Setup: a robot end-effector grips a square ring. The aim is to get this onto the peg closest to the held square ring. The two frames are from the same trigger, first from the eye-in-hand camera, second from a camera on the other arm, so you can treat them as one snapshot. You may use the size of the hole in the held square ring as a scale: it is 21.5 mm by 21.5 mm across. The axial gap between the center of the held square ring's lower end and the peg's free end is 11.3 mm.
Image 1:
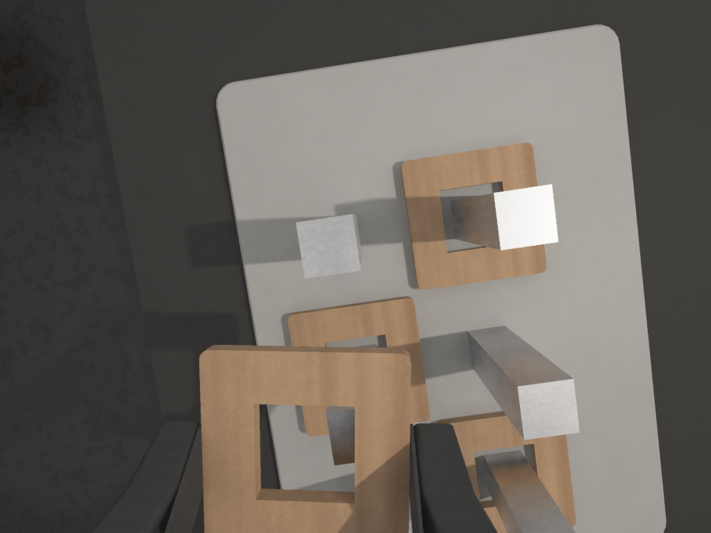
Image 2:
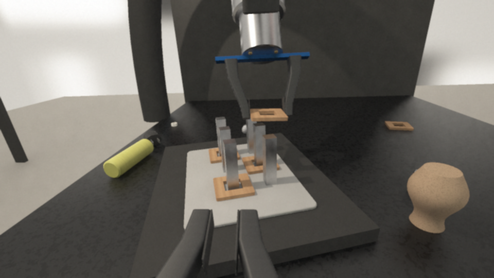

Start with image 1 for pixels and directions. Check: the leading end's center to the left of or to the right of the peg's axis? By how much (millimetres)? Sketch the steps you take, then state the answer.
Leading end at [307, 444], peg at [357, 435]
Gap along the axis ≈ 11.3 mm
Pushed straight on, it lands at [312, 424]
Its miss has a component of 45.7 px left
Scale that way ≈ 4.11 px/mm
Offset = 45.7 / 4.11 = 11.1 mm
Final answer: left, 11.1 mm

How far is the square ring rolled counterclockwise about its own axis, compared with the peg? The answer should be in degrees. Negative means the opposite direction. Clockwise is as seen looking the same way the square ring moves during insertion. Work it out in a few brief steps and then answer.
Across its leading end, its midline runs from [209, 441] to [408, 447]
Matched to the peg, that would run from [210, 455] to [407, 432]
So it's rolled about 9° clockwise
Final answer: -9

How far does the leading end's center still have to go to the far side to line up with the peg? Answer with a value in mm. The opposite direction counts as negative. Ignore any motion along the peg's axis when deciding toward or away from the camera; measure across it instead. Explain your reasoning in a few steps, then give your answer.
Image 1: leading end at [307, 444], peg at [357, 435]
Image 2: leading end at [267, 116], peg at [259, 124]
Let g be the gap along the axis, d the offset away from image 1's camera, and s the offset to the right in image 1
s ≈ -11.1 mm
In image 1 it looks 2.2 mm out along the axis: 0.4 g + 0.91 d + 0.1 s = 2.2
In image 2 it looks 10.2 mm out along the axis: 0.95 g + 0.31 d + 0.01 s = 10.2
Solving: g = 11.3 mm, d = -1.3 mm
Final answer: 1.3

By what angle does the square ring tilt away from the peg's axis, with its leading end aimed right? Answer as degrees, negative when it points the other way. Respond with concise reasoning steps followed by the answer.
Leading end at [307, 444]
10 mm back along its center line: [300, 466]
If it were straight, that would be at [302, 465]
The difference has a component of 2.2 px left
At about 4.93 px/mm, that's 2.2 / 4.93 = 0.4 mm
Its back end leans asin(0.4 / 10) = 2° that way, so its leading end points right
Final answer: 2
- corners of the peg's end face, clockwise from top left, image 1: [325, 412], [380, 405], [388, 458], [334, 465]
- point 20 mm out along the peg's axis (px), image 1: [356, 476]
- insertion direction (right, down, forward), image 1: [0.02, -0.09, 1.00]
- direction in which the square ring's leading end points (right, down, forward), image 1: [0.06, -0.11, 0.99]
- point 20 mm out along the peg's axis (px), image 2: [258, 109]
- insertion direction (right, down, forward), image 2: [0.04, 0.93, 0.37]
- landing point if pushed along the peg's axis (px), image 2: [267, 124]

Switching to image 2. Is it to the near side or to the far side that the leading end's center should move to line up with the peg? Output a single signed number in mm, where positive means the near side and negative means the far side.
-1.5

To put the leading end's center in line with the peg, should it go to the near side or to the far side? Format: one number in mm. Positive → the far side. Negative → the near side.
1.5

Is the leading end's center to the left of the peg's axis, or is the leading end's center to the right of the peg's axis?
right
